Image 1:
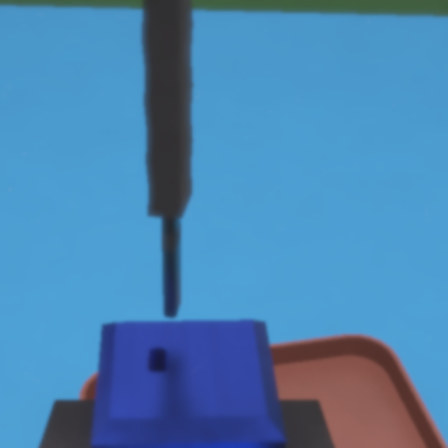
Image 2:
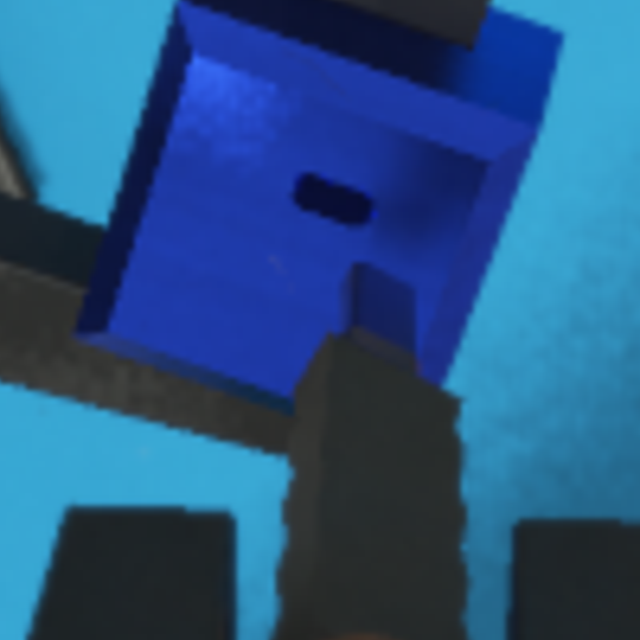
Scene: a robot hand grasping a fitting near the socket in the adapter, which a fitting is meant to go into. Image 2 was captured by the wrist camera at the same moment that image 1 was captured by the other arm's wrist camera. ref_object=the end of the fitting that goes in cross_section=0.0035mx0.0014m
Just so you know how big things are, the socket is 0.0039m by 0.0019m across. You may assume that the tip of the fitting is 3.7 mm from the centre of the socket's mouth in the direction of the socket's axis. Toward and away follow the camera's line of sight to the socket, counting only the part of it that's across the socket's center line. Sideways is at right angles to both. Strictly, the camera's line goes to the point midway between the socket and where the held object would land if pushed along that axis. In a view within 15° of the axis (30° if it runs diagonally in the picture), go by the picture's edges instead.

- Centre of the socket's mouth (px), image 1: (157, 359)
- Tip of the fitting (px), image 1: (172, 310)
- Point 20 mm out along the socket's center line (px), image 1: (153, 188)
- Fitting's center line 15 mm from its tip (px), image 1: (170, 173)
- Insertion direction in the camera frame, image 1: [0.00, 0.77, 0.64]
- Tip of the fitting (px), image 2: (380, 283)
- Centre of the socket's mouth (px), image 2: (332, 202)
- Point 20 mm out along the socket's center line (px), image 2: (260, 363)
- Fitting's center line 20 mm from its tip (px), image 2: (375, 482)
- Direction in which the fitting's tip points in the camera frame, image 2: [0.03, -0.41, 0.91]
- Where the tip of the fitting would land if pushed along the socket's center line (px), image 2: (390, 256)
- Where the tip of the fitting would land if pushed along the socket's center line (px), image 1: (172, 337)
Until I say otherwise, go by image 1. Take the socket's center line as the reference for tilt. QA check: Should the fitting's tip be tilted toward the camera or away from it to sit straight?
The tip should be tilted 7° away from the camera.
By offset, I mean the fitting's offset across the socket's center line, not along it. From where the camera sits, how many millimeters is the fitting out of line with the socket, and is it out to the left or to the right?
1.6 mm, to the right
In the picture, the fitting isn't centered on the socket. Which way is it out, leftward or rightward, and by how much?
Rightward, 1.6 mm
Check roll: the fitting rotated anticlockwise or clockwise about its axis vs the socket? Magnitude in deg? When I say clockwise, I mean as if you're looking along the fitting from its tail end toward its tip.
11° clockwise
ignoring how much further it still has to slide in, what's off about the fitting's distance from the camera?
it's too far
